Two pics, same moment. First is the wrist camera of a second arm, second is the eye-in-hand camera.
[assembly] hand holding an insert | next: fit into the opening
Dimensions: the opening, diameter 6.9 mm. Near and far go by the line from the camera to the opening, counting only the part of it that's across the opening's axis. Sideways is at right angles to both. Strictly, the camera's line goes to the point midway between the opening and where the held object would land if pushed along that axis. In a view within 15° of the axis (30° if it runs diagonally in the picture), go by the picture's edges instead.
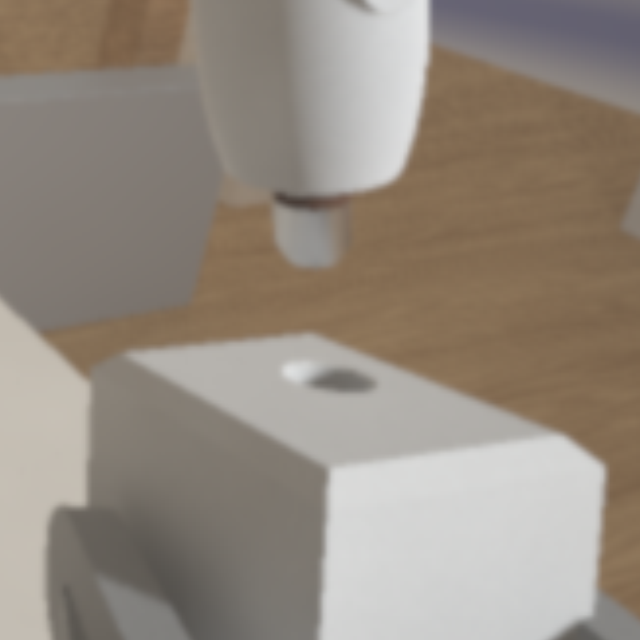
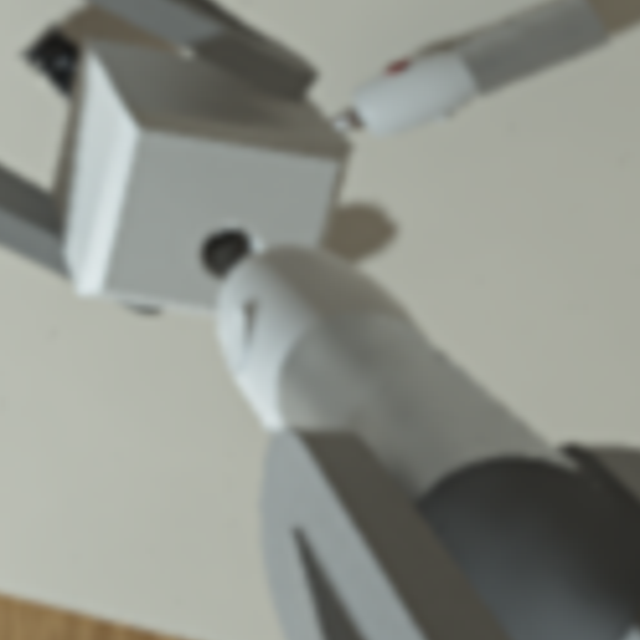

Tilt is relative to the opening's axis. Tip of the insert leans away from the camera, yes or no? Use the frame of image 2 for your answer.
Yes
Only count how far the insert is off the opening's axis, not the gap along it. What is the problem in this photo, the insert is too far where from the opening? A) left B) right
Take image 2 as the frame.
B
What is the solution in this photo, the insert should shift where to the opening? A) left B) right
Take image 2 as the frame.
A
